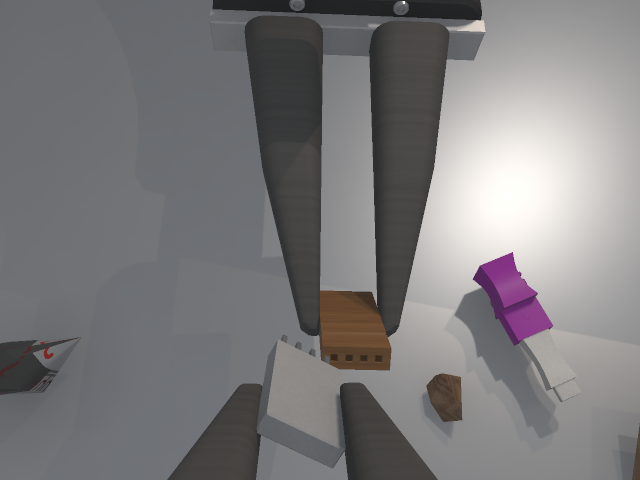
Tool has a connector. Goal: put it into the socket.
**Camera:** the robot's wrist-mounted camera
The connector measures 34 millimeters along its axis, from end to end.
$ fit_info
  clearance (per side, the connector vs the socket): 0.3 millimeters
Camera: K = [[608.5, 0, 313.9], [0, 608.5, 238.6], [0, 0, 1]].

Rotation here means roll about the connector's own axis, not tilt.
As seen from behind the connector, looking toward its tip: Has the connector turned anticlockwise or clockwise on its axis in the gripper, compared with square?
Clockwise

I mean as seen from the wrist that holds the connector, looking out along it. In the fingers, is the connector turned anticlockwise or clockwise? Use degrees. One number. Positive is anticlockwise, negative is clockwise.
-28
